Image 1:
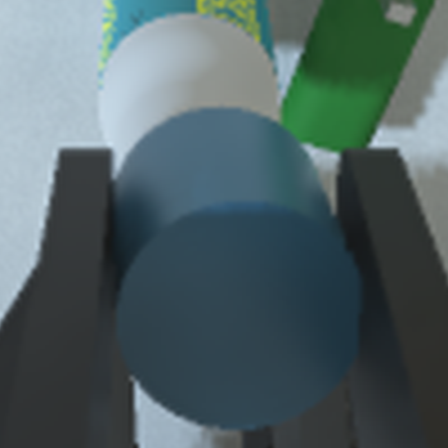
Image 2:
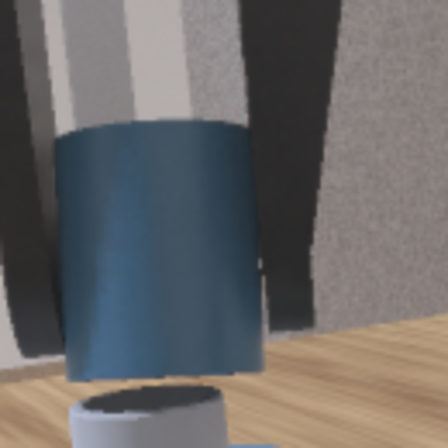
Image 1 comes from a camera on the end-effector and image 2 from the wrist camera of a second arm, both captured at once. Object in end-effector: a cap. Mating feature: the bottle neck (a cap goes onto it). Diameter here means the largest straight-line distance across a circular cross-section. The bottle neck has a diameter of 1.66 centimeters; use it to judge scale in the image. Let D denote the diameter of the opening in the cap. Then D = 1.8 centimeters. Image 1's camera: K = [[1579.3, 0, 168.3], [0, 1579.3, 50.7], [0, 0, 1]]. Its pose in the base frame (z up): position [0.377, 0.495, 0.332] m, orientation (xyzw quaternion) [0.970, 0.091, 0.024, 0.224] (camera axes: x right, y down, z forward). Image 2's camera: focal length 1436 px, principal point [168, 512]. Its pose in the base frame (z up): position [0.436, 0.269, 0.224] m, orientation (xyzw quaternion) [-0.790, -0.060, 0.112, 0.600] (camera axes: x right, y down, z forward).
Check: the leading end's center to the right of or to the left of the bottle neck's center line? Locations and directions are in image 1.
Right

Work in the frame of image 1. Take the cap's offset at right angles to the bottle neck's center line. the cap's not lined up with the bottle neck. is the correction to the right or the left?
to the left

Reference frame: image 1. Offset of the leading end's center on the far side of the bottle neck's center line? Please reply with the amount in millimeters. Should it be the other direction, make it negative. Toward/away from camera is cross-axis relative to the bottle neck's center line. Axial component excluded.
-1

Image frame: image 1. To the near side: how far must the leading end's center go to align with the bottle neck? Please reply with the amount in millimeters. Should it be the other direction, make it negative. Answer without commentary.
-1

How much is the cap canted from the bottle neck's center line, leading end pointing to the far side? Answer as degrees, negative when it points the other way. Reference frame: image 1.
10

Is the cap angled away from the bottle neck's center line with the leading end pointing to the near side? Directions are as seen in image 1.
No

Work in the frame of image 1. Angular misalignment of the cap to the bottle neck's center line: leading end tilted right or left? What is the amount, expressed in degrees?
Left, 3 deg

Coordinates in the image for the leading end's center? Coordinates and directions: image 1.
[216, 206]

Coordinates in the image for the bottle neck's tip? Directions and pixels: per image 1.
[193, 203]

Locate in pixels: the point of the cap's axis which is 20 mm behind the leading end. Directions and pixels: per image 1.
[235, 292]

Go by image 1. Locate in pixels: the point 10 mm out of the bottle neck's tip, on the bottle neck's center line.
[195, 259]

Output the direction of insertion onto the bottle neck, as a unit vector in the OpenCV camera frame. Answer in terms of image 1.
[-0.01, -0.44, 0.90]

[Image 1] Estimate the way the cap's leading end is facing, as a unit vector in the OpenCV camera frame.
[-0.05, -0.28, 0.96]

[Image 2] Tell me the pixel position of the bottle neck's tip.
[145, 399]

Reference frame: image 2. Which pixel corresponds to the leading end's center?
[165, 377]

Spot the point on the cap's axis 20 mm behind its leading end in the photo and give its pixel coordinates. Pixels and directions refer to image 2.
[156, 186]

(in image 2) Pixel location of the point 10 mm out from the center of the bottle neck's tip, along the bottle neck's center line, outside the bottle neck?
[135, 304]

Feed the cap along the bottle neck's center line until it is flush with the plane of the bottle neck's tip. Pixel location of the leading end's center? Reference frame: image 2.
[167, 395]

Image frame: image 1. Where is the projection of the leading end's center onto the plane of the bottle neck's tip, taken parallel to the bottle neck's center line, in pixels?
[216, 196]

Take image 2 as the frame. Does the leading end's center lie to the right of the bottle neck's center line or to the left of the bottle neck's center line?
Right

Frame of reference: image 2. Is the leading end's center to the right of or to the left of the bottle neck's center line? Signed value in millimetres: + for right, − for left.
2

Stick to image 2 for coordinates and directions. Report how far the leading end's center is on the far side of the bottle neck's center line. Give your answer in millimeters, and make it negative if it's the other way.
1

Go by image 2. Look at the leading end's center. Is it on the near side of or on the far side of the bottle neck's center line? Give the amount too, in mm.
Far side, 1 mm

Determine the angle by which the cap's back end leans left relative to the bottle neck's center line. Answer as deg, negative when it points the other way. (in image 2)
-3

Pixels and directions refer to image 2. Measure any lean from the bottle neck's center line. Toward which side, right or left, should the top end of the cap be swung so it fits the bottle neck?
left
